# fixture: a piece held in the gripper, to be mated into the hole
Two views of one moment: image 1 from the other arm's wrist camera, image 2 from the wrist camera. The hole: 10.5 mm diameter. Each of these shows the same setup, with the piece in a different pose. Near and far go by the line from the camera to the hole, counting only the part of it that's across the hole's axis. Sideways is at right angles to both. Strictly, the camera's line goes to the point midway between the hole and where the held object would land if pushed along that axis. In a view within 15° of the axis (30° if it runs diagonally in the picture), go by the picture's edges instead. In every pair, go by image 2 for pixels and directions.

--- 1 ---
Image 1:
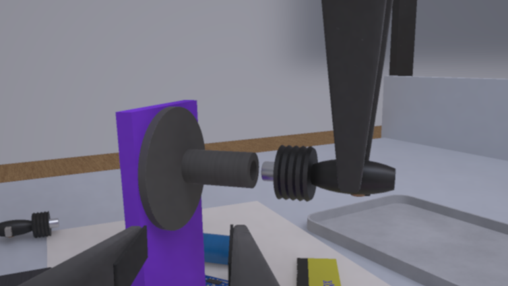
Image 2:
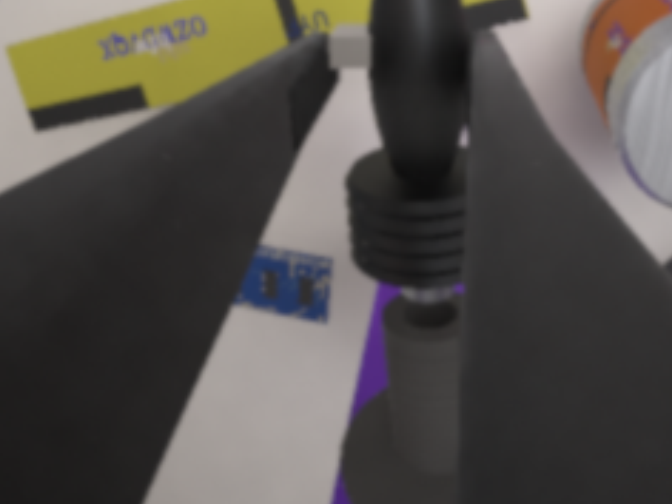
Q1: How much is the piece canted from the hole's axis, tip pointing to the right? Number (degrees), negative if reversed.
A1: 0

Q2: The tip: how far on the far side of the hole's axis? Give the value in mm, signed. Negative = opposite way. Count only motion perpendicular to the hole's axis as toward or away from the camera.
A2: 0.0

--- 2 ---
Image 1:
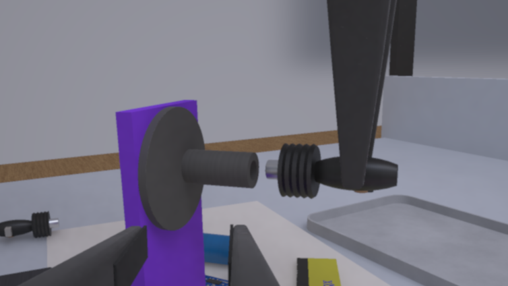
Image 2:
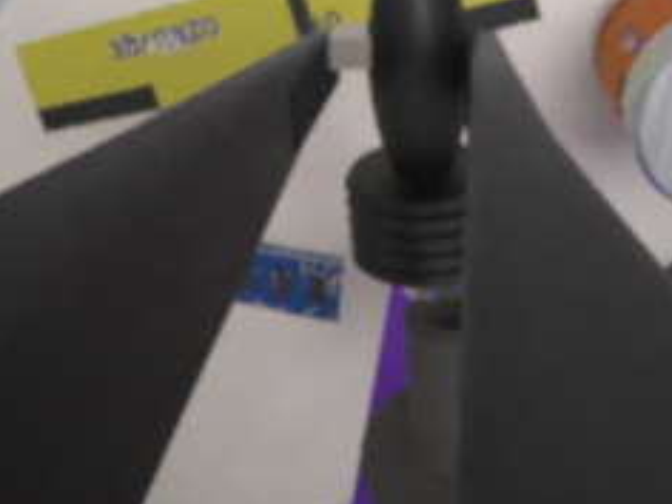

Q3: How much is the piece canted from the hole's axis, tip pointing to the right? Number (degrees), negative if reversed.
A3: 0

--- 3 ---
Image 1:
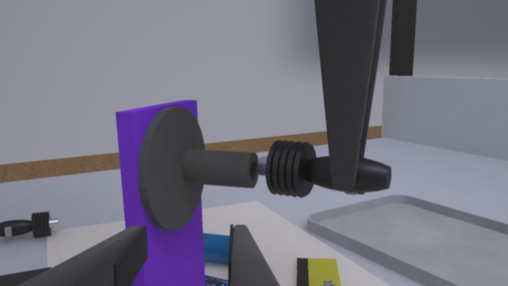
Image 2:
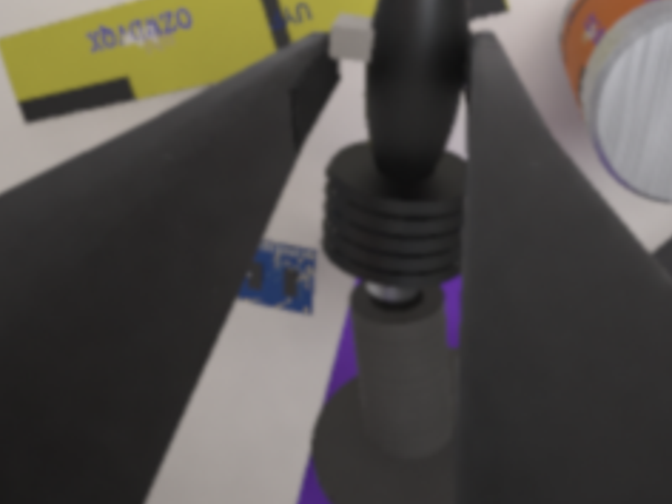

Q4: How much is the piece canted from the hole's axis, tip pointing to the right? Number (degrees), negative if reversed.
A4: -8

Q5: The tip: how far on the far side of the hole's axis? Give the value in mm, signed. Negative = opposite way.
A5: -2.5

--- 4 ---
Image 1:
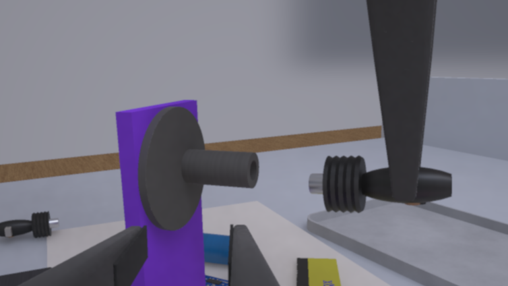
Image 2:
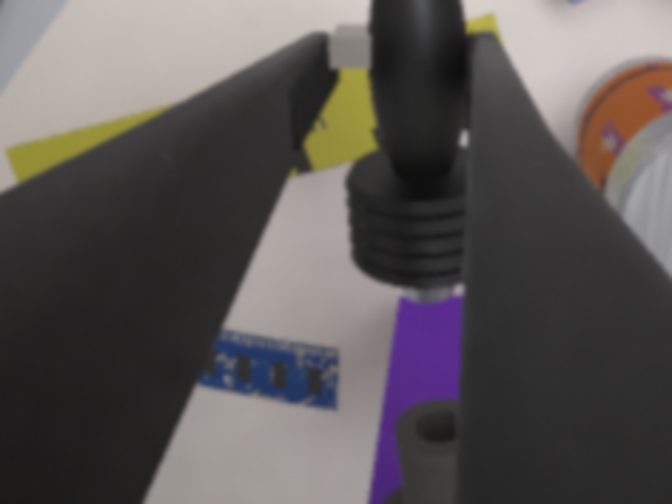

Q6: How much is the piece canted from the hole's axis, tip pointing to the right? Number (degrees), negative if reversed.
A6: -2

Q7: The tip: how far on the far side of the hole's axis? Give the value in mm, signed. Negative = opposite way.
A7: 4.9

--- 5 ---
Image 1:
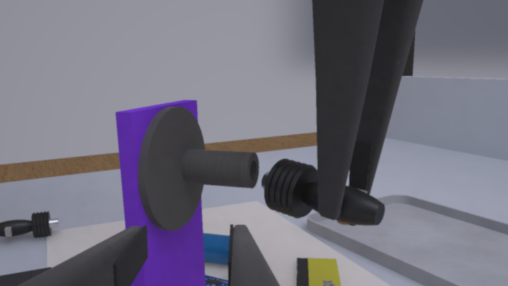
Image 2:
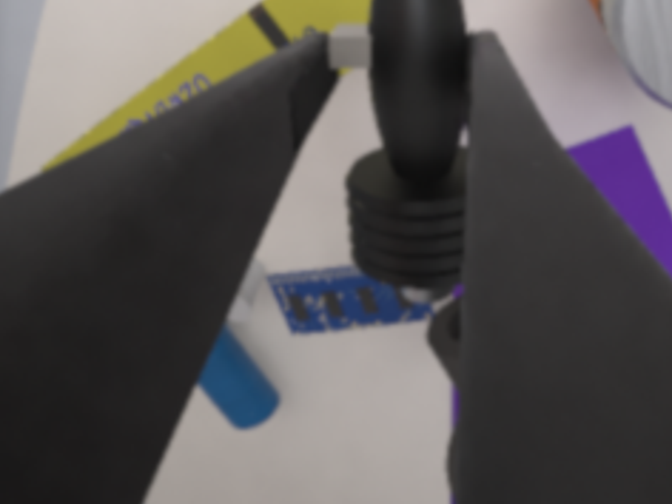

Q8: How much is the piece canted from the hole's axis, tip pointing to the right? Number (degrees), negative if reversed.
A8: -21

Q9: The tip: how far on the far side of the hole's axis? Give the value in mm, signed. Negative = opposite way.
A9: 8.5

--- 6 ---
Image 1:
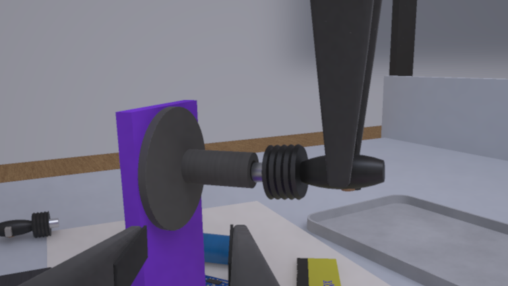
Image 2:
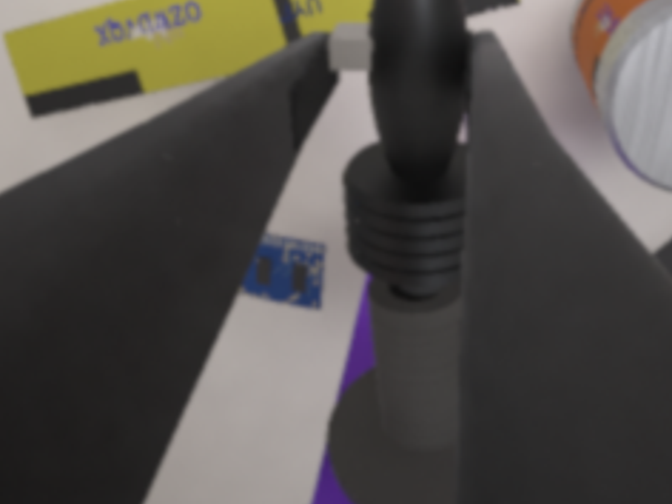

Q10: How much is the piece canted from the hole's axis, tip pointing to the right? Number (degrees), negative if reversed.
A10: -1

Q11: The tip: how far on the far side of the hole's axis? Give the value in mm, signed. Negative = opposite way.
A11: 0.6
